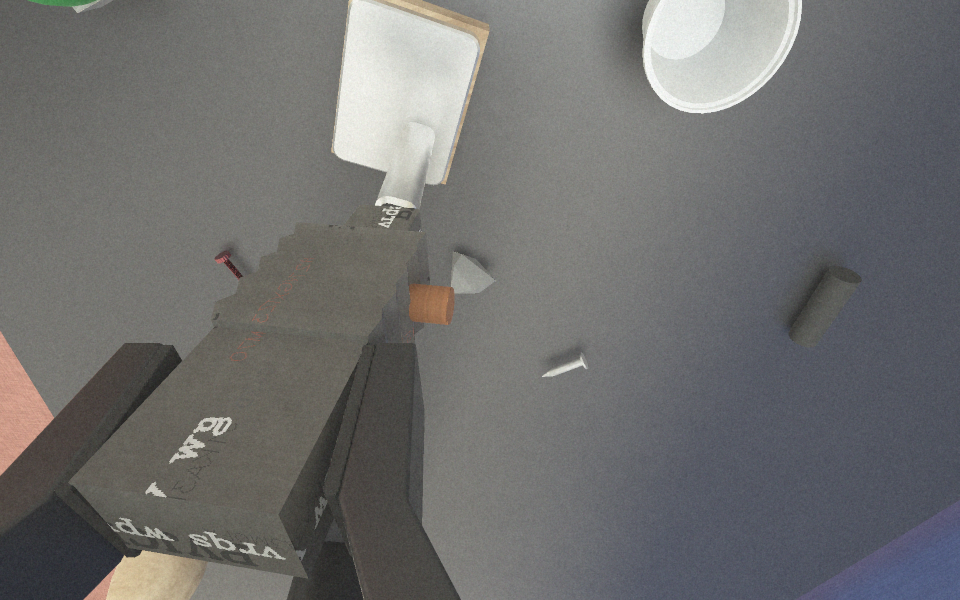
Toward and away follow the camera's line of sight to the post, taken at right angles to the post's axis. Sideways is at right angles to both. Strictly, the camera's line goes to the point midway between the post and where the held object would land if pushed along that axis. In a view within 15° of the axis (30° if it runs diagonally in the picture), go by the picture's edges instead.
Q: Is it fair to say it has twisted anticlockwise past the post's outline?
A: Yes
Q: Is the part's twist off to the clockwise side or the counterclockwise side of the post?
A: counterclockwise
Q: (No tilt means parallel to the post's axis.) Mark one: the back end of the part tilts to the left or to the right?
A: left
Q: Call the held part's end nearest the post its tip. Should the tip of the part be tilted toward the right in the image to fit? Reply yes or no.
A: no
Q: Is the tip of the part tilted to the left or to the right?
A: The tip is tilted to the right.
